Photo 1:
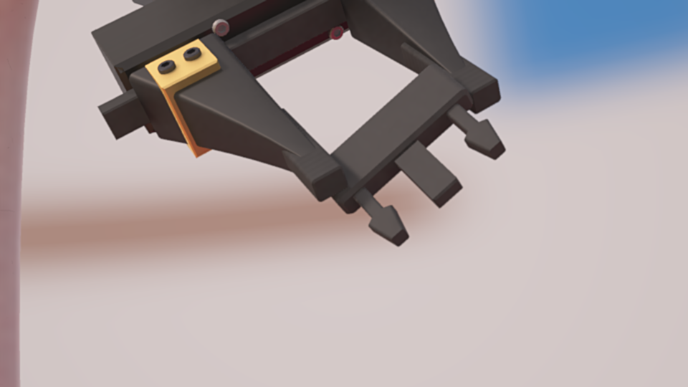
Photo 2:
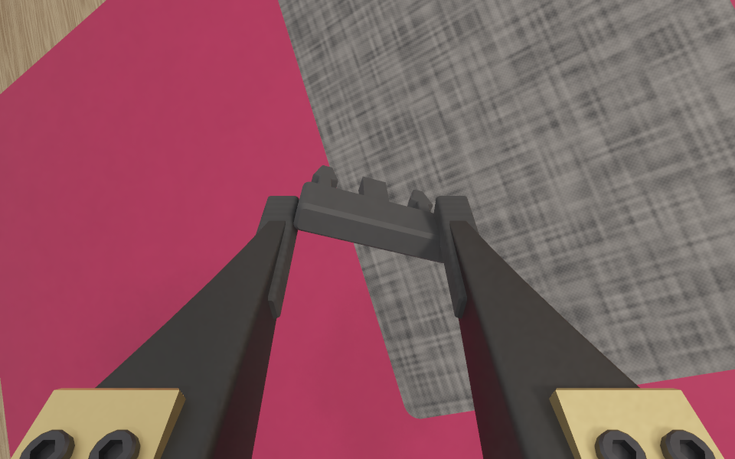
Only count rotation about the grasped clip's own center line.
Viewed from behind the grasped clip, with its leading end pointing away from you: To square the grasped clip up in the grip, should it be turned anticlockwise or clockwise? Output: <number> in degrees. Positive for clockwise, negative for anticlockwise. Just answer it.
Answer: -17

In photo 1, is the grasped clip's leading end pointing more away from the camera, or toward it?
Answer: toward
